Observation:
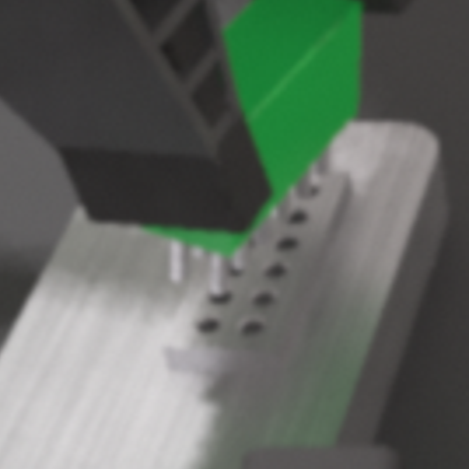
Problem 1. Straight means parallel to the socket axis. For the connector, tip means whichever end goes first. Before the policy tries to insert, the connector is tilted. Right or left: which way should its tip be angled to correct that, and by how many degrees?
Right, 10 degrees
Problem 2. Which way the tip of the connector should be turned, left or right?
It should be turned to the right.
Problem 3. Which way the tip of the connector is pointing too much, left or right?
It points too much to the left.
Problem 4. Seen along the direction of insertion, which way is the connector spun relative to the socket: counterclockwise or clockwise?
It's spun clockwise.
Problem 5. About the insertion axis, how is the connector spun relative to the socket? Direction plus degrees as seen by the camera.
CW 12°
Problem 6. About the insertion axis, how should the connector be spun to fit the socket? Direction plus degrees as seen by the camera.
CCW 12°
